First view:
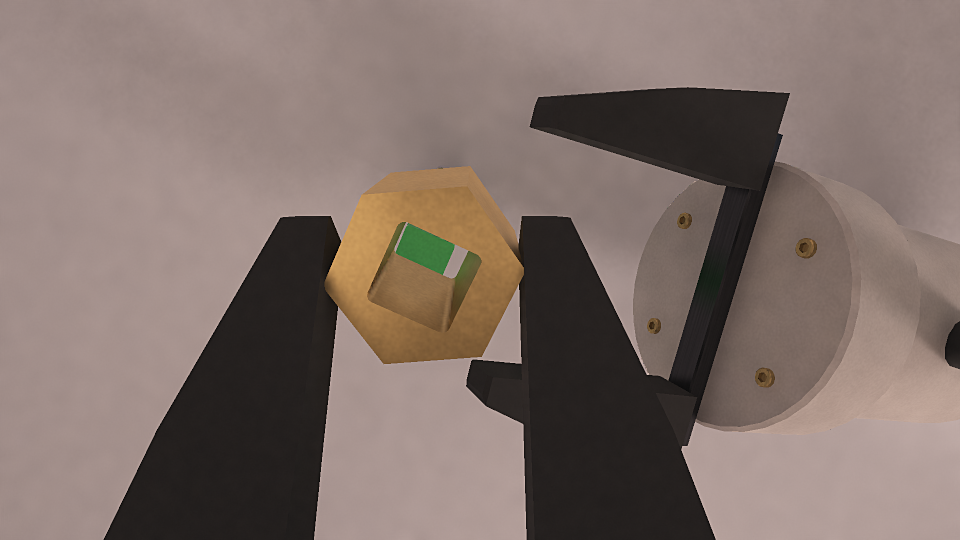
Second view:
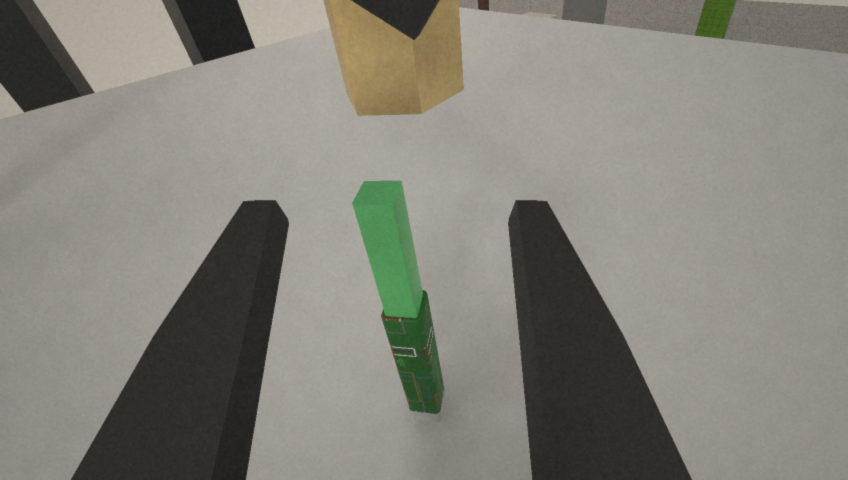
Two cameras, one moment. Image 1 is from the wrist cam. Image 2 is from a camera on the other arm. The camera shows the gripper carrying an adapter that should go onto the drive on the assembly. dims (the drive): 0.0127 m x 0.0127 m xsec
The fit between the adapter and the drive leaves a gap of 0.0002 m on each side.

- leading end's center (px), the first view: (437, 236)
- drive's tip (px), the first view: (421, 258)
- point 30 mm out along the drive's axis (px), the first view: (407, 294)
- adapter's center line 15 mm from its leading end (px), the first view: (431, 254)
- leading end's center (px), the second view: (403, 93)
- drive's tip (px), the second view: (377, 192)
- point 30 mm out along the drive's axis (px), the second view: (353, 93)
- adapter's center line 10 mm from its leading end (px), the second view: (396, 49)
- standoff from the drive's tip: 29.8 mm
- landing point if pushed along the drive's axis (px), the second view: (419, 194)
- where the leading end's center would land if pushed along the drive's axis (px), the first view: (445, 210)
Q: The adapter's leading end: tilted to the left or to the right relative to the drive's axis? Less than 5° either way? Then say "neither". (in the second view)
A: neither
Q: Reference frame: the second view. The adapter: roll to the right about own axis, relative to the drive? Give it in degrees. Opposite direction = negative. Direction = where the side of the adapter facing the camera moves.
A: -2
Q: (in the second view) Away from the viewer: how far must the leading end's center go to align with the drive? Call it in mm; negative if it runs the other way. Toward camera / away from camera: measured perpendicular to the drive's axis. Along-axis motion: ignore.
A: 5.2
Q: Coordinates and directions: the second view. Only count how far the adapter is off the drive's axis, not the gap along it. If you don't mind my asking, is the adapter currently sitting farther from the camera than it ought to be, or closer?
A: closer
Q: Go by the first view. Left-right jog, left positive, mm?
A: 6.1 mm
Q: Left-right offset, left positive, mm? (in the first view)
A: -6.1 mm
